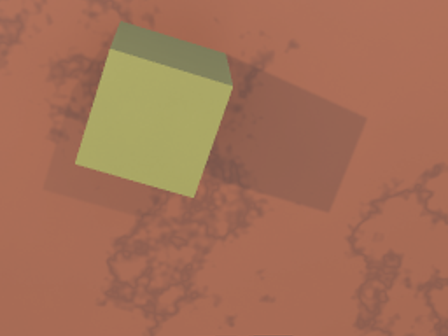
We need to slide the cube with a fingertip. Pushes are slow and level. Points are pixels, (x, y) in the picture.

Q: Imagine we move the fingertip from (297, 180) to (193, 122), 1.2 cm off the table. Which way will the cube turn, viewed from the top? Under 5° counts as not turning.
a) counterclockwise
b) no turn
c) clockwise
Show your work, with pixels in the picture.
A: In the picture, it goes mostly left.
The center of mass is at (155, 105).
The push's line passes through the center of mass.
Pushing left, through the center of mass, slides it with almost no turn.
Answer: b
